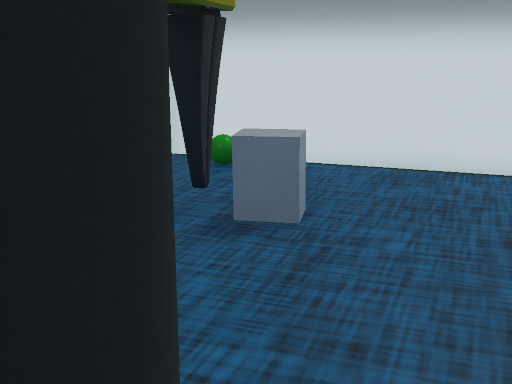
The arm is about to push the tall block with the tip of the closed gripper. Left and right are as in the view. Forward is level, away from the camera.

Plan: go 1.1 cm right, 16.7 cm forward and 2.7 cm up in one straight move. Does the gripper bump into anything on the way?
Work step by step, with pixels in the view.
Path of the gripper's tip: (200, 187) to (225, 122)
Height above the table: 1.6 cm to 4.2 cm
Nothing is in the way.
Answer: No.
